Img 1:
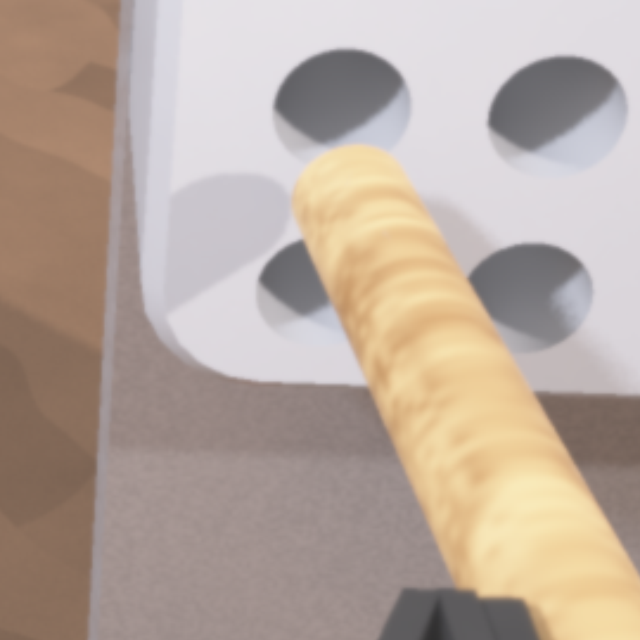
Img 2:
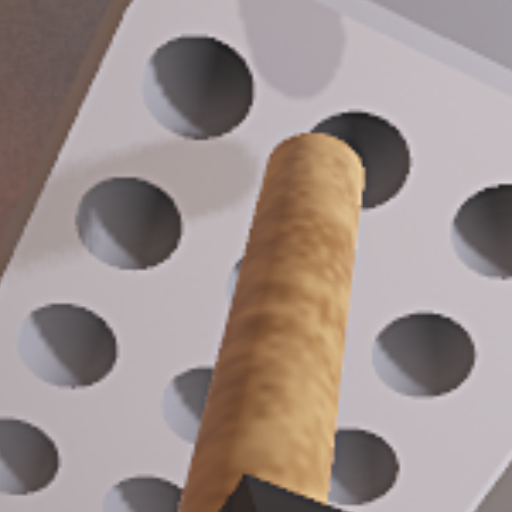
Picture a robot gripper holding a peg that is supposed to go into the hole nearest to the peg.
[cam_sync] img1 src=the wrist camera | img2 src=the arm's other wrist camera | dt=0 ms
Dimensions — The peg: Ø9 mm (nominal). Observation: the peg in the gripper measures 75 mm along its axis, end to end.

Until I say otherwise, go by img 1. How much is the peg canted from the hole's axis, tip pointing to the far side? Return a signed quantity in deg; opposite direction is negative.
-3
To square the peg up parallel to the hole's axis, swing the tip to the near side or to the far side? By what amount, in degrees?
Far side, 3°
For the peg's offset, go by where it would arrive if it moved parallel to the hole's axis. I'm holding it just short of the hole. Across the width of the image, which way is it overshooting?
To the left.
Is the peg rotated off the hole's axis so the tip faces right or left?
Left
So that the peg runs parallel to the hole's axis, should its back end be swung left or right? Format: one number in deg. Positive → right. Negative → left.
-6
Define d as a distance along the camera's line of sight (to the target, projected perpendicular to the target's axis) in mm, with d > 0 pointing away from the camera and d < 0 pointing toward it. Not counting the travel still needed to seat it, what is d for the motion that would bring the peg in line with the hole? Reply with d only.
-3.8
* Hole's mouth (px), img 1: (341, 110)
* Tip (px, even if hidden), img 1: (346, 189)
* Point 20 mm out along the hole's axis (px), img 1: (387, 250)
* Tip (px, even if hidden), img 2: (315, 168)
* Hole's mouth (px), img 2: (354, 161)
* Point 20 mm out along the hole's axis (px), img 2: (354, 276)
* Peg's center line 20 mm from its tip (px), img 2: (289, 311)
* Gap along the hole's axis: 5.0 mm
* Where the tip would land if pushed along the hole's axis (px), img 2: (317, 144)
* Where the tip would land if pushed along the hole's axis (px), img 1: (336, 156)
